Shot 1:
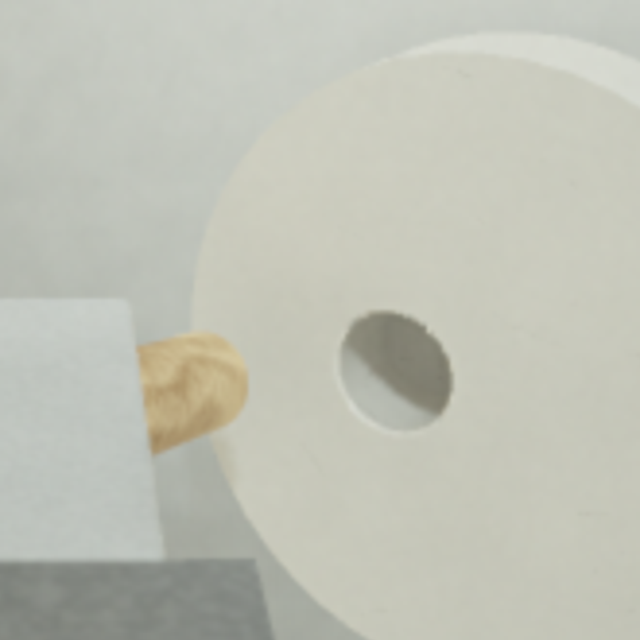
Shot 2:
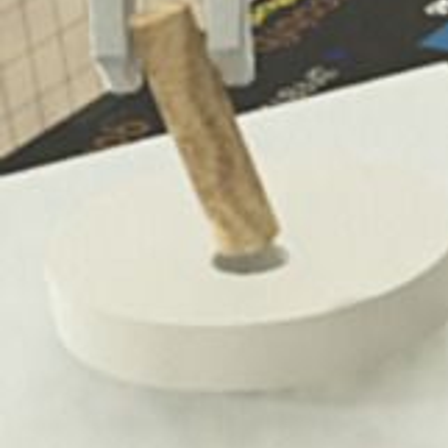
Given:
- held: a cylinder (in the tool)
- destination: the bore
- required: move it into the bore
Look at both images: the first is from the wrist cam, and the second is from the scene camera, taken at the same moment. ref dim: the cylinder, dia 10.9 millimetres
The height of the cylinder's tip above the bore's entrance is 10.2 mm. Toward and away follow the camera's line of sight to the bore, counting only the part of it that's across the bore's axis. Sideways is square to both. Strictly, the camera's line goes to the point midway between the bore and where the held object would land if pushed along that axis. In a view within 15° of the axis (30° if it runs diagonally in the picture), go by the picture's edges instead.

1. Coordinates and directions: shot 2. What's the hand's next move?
Tilt the cylinder's back end 14° right and 10° towards the camera, pivoting on its leading end. Move the cylinder 17.3 mm away from the camera. Then slide it straight in.
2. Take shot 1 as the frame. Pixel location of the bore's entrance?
(392, 374)
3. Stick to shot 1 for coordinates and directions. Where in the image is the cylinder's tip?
(205, 380)
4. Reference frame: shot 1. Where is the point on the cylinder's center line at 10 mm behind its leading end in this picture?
(163, 394)
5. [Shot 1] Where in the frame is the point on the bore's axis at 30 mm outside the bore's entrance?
(234, 489)
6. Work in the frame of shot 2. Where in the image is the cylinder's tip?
(251, 244)
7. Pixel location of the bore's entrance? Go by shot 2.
(252, 256)
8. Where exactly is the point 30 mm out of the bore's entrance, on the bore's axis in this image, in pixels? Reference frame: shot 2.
(228, 95)
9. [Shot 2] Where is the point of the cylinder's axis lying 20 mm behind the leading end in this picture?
(206, 133)
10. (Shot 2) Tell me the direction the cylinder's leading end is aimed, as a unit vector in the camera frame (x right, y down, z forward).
[0.28, 0.86, 0.43]
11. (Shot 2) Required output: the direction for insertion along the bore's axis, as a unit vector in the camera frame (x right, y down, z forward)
[0.01, 0.84, 0.54]
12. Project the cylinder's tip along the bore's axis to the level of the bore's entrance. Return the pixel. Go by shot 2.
(259, 298)
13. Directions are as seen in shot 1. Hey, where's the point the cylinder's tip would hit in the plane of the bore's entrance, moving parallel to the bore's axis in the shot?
(257, 349)
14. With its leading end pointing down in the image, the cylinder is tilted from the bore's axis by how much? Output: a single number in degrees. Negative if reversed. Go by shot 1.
5
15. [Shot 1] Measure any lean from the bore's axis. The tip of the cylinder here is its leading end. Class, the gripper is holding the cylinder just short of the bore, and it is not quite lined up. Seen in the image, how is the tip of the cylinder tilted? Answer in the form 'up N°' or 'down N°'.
down 5°
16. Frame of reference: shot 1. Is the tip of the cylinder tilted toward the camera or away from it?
away
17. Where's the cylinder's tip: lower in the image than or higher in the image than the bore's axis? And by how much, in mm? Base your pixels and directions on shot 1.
10.7 mm higher
